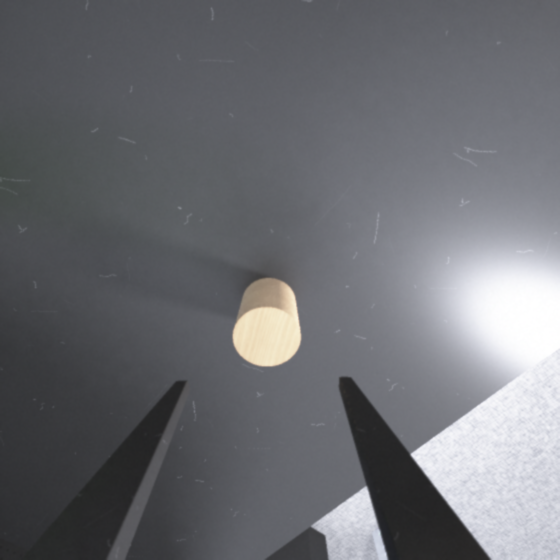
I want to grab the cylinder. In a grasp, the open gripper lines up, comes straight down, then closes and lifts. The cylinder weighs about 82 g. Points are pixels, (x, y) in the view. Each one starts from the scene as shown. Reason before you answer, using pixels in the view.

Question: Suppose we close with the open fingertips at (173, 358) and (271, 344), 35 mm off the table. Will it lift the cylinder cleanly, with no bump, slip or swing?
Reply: Way in: a finger hits the cylinder at (270, 361).
Answer: No.

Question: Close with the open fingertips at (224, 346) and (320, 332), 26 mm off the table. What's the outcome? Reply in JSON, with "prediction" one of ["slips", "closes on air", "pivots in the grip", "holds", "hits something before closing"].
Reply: Way in: clear.
The fingers overlap it by 39 mm from their tips.
They meet a corner or a slope.
That's too steep for friction to hold.
Answer: {"prediction": "slips"}

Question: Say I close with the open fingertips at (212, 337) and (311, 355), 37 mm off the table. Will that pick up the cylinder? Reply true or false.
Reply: Way in: clear.
The fingers overlap it by 28 mm from their tips.
They meet a corner or a slope.
That's too steep for friction to hold.
Answer: false

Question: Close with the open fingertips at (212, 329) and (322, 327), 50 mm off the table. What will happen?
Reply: Way in: clear.
The fingers overlap it by 14 mm from their tips.
Width at the pads: 51 mm
Once gripped, the pads press on it head-on.
Weight: about 82 g
Center of mass: (267, 318), 1 mm horizontally from the middle of where it's gripped
The pads can hold that.
Answer: It's held firmly, and lifts cleanly.

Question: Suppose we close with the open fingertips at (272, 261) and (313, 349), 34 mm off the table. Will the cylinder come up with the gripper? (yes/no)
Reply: Way in: clear.
The fingers overlap it by 31 mm from their tips.
They meet a corner or a slope.
That's too steep for friction to hold.
Answer: no

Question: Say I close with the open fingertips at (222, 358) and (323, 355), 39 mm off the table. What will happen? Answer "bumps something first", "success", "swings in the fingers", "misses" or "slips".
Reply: Way in: clear.
Between the pads: nothing. They close 5 mm to the side of it.
Answer: misses

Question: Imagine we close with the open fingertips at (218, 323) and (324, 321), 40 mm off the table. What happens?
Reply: Way in: clear.
The fingers overlap it by 25 mm from their tips.
Width at the pads: 51 mm
Once gripped, the pads press on it head-on.
Weight: about 82 g
Center of mass: (267, 318), 0 mm horizontally from the middle of where it's gripped
The pads can hold that.
Answer: It's held firmly, and lifts cleanly.

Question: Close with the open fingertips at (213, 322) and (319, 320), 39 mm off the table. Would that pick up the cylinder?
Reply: Way in: clear.
The fingers overlap it by 26 mm from their tips.
Width at the pads: 51 mm
Once gripped, the pads press on it head-on.
Weight: about 82 g
Center of mass: (267, 318), 1 mm horizontally from the middle of where it's gripped
The pads can hold that.
Answer: Yes.
